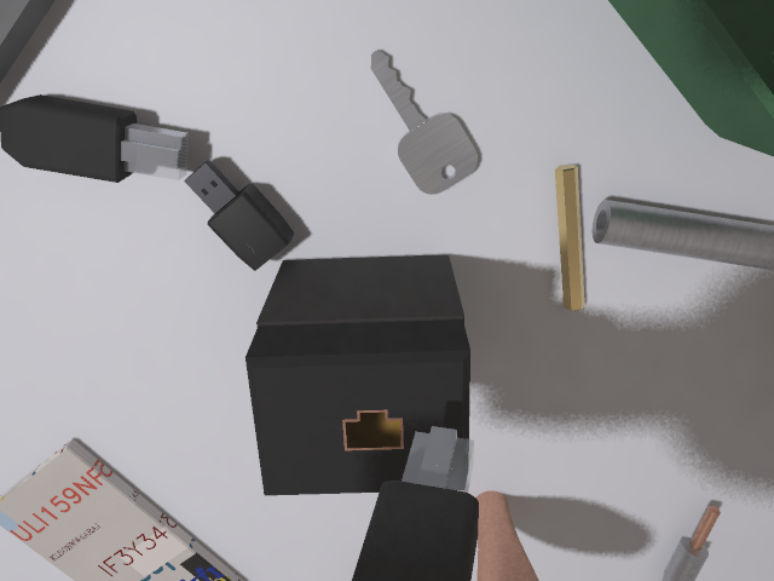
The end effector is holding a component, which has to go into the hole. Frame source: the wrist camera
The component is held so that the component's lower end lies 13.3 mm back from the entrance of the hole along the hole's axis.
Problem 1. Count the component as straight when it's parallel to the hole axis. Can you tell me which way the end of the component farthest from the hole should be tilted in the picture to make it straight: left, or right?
Right
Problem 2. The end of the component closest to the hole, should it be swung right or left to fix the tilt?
It should be swung left.
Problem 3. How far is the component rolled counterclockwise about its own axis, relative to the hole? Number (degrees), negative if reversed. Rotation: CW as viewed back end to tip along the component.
0
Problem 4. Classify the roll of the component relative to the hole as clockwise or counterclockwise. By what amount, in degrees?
0°
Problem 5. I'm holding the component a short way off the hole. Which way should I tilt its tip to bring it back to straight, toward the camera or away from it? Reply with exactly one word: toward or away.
away
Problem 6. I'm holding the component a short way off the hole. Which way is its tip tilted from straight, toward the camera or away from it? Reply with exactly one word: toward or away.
toward
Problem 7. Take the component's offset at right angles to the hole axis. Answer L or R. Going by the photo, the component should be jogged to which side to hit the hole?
L
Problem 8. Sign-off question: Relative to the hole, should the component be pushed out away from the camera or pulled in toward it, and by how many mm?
Out away from the camera, 6 mm
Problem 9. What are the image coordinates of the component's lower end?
[444, 446]
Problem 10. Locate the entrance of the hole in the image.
[373, 434]
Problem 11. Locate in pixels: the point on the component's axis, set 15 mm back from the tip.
[430, 508]
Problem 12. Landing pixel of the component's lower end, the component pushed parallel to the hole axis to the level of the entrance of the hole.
[439, 408]
